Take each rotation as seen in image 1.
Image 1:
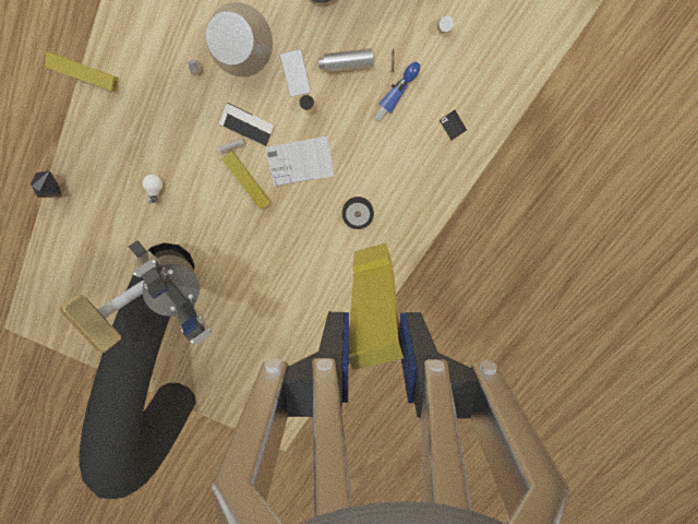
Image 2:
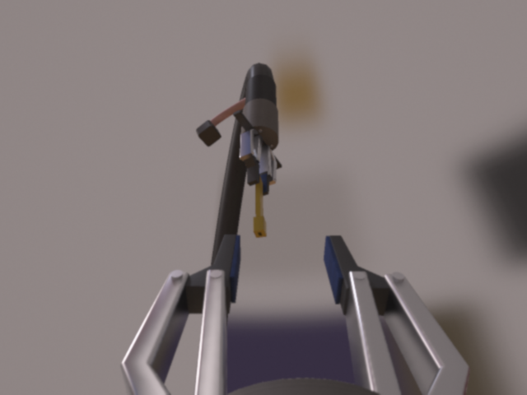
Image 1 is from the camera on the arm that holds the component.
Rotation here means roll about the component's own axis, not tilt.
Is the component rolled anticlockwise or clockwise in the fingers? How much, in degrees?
Anticlockwise, 17.8°
